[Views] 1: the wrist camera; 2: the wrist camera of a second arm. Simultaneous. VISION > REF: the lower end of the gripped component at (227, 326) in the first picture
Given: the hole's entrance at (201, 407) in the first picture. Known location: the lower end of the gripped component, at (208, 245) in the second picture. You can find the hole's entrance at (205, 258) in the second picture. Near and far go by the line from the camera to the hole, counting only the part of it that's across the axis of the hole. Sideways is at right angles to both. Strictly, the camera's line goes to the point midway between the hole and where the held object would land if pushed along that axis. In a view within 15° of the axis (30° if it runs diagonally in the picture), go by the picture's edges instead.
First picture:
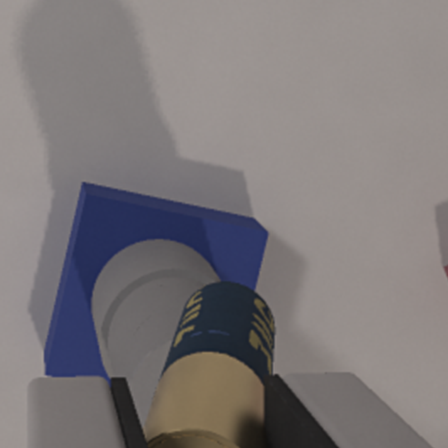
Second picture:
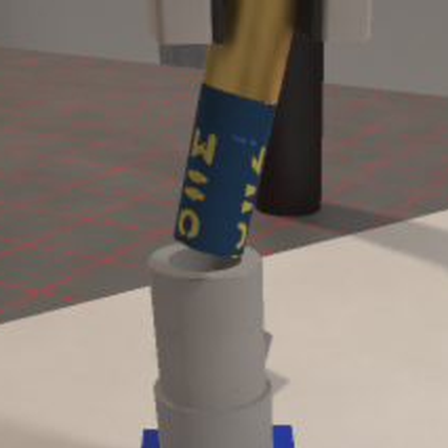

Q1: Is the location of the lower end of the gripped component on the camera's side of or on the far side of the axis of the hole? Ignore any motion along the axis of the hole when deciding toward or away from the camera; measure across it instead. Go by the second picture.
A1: camera's side
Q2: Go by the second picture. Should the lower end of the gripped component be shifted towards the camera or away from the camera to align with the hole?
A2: away
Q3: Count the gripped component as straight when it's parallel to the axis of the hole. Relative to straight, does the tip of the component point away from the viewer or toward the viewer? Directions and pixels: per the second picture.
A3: toward
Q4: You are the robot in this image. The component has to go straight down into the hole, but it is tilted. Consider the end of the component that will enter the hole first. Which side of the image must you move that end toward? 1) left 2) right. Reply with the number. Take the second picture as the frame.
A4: 2
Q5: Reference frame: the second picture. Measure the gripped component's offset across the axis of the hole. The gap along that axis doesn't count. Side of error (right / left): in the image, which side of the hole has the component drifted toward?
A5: Right
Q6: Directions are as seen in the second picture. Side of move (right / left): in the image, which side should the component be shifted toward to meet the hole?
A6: Left
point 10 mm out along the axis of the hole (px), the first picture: (210, 428)
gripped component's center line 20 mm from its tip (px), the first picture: (219, 365)
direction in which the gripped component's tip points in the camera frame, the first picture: [0.21, -0.10, 0.97]
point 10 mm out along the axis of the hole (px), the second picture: (203, 223)
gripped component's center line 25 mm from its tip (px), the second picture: (228, 146)
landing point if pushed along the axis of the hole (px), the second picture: (210, 285)
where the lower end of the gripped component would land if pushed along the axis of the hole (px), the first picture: (216, 309)
